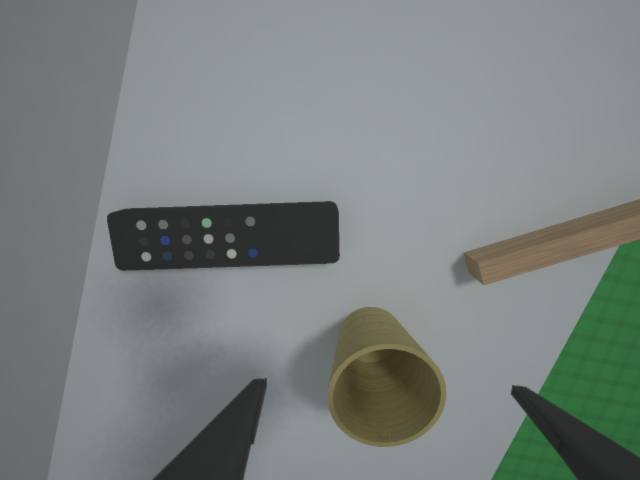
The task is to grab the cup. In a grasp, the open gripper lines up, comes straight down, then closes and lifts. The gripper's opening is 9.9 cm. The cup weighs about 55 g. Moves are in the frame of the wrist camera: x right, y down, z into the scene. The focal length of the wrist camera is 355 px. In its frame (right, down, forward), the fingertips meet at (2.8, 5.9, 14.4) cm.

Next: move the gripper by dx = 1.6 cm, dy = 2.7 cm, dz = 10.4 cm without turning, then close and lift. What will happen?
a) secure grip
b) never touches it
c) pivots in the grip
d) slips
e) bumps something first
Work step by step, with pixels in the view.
Open fingertips: (311, 360) and (453, 364)
Their height above the table: 5.3 cm
Way in: clear.
The fingers overlap it by 2.6 cm from their tips.
Width at the pads: 7.2 cm
Once gripped, the pads press on it about 10° from head-on.
Weight: about 55 g
Center of mass: (376, 360), 0.8 cm horizontally from the middle of where it's gripped
The pads can hold that.
Answer: a

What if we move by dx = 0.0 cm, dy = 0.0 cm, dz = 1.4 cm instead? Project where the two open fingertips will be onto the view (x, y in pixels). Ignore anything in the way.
(271, 369) and (494, 375)

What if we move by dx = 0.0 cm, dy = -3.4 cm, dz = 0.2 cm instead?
(267, 296) and (508, 303)
